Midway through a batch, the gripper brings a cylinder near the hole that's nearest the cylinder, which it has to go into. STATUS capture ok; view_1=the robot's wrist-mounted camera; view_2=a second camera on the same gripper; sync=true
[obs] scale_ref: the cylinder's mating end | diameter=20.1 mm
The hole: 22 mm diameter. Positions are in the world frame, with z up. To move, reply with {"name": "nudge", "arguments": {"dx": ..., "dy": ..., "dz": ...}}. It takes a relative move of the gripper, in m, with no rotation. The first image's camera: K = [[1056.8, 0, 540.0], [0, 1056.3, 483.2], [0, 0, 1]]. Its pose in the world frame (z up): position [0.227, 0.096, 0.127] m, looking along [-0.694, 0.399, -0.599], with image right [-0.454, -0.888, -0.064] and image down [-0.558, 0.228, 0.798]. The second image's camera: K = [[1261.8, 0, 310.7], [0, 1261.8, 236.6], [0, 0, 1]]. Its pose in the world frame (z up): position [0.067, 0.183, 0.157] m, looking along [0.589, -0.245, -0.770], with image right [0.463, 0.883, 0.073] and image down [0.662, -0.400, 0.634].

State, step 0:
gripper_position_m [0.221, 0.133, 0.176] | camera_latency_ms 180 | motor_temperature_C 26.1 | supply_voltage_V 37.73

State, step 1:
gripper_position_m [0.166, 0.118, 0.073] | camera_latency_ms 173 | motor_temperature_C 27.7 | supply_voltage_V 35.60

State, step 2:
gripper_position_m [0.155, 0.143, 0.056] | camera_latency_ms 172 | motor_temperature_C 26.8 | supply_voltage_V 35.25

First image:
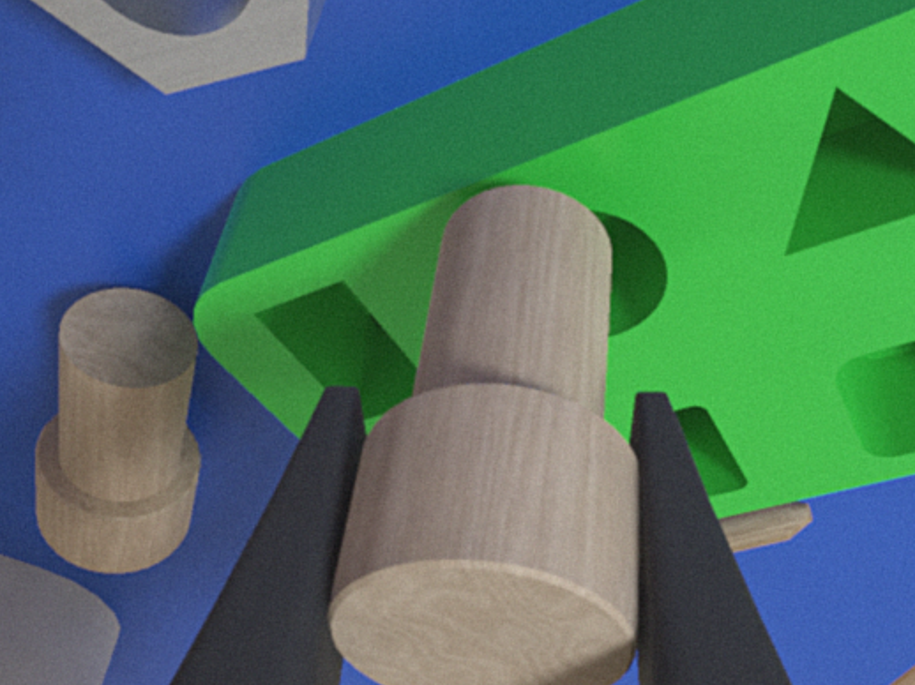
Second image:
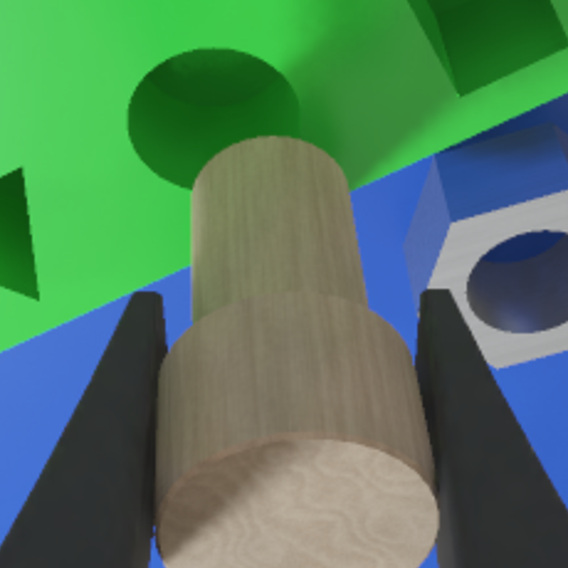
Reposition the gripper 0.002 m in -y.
{"name": "nudge", "arguments": {"dx": 0.000, "dy": -0.002, "dz": 0.000}}
